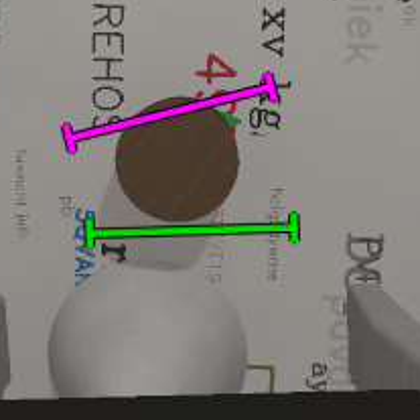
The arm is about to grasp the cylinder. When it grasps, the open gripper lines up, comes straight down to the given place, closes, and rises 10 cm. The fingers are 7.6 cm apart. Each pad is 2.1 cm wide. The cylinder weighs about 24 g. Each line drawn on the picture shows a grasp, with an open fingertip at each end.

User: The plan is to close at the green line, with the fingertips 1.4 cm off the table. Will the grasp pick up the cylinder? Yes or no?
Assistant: No
